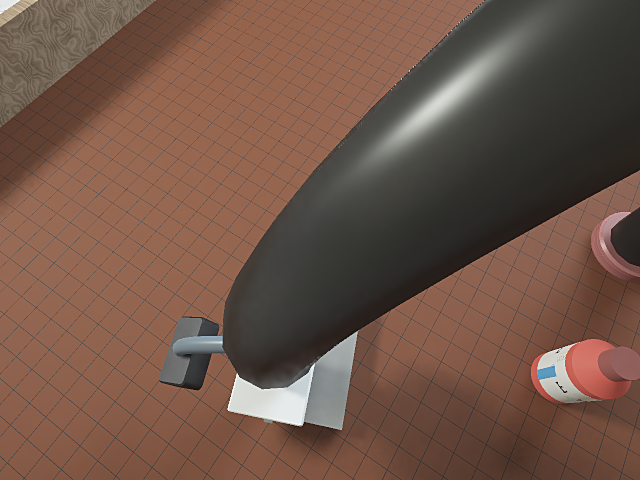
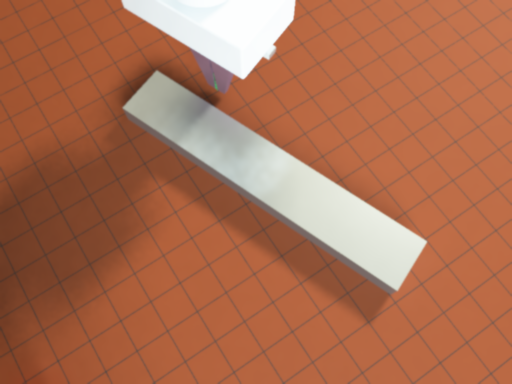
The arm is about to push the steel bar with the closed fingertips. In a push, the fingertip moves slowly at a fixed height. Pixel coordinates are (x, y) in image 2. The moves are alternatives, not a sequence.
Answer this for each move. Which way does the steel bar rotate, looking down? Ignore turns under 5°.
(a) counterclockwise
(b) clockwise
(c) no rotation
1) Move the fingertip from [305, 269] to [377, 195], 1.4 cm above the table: a
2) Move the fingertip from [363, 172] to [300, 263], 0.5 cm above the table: b
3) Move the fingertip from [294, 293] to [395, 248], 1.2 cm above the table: a
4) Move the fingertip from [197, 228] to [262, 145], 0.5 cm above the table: b
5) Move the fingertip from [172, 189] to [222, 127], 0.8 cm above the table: b
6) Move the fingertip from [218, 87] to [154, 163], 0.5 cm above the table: a
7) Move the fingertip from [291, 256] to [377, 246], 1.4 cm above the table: a
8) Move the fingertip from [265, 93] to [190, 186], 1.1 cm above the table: a
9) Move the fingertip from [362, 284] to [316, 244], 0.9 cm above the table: c
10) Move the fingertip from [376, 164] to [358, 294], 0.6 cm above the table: b
